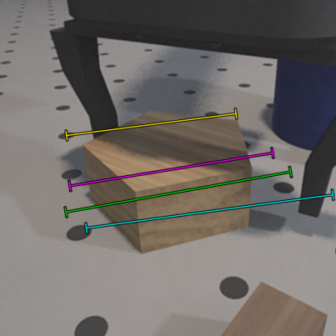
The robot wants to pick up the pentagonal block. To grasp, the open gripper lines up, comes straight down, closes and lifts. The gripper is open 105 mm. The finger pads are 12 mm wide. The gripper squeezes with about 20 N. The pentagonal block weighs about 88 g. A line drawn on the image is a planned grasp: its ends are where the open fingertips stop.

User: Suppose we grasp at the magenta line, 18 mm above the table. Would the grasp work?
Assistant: Yes.
